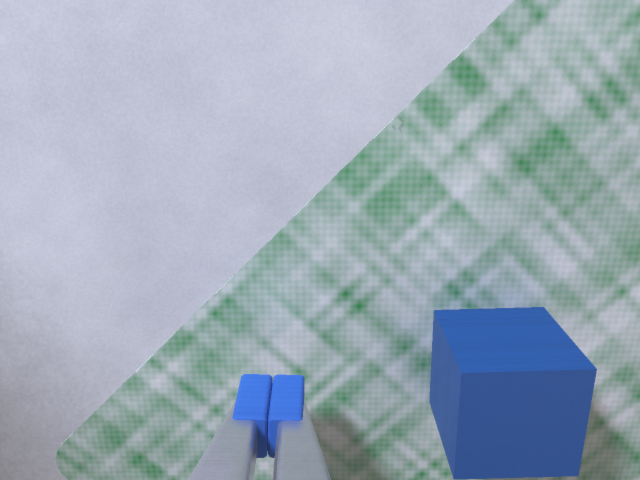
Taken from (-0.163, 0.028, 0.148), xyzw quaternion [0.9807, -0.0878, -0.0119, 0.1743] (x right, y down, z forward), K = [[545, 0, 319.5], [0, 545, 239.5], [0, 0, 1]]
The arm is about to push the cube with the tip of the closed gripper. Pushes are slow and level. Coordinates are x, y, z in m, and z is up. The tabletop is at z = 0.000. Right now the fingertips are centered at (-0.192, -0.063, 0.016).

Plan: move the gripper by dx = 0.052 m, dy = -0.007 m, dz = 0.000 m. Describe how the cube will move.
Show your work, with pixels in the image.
The push goes from (273, 392) to (456, 385).
In the image, it goes mostly right.
The center of mass is at (501, 387).
The push's line passes through the center of mass.
Pushing right, through the center of mass, slides it with almost no turn.
Answer: It slides along with almost no turn.
